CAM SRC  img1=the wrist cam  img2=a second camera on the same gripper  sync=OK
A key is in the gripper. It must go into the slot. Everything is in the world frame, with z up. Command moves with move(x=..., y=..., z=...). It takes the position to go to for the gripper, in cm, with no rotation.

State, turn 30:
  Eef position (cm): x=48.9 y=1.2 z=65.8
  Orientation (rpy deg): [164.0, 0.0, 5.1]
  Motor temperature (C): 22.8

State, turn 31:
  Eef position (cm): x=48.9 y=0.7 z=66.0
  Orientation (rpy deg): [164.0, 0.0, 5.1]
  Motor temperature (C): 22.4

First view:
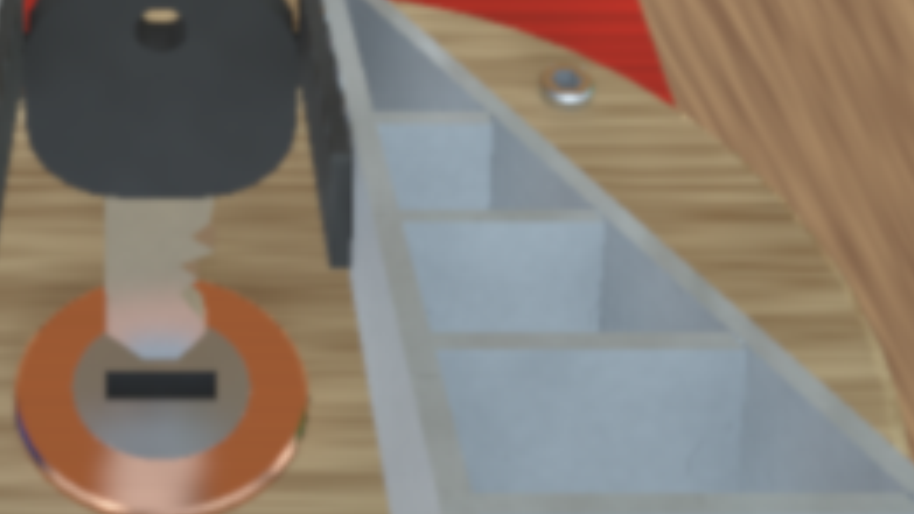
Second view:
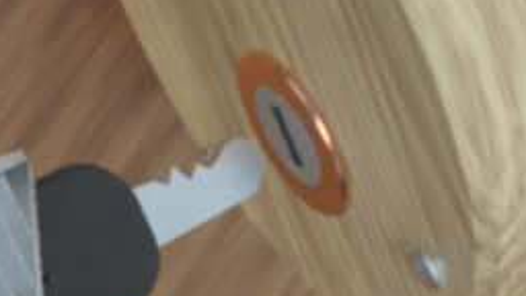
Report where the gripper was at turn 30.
x=48.9 y=1.2 z=65.8
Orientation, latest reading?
[164.0, 0.0, 5.1]
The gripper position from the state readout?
x=48.9 y=0.7 z=66.0
